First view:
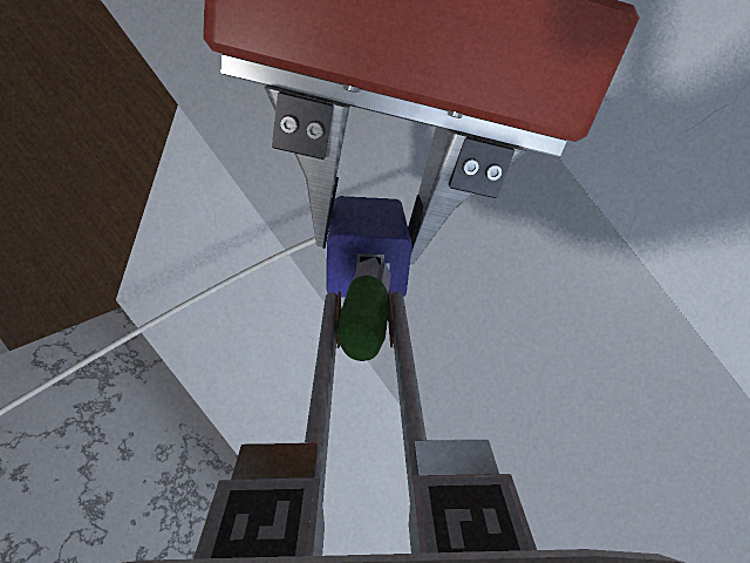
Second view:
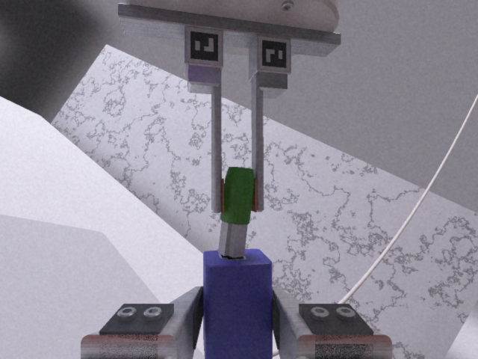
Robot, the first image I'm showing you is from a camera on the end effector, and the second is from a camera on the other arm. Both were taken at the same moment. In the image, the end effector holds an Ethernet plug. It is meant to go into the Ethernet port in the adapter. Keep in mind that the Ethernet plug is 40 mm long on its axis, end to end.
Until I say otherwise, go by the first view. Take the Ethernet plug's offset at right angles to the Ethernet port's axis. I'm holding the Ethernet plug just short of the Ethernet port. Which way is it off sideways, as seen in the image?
Right.

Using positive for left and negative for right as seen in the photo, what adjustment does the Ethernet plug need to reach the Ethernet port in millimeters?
+2 mm

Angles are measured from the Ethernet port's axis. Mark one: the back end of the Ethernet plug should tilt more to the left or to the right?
right

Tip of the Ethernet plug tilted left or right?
Right

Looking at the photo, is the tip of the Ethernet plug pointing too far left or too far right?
It's pointing too far right.

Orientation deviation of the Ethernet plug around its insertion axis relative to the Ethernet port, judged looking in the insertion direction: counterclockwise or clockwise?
counterclockwise

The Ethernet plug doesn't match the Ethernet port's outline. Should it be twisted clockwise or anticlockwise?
clockwise

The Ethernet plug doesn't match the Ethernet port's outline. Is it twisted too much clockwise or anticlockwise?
anticlockwise
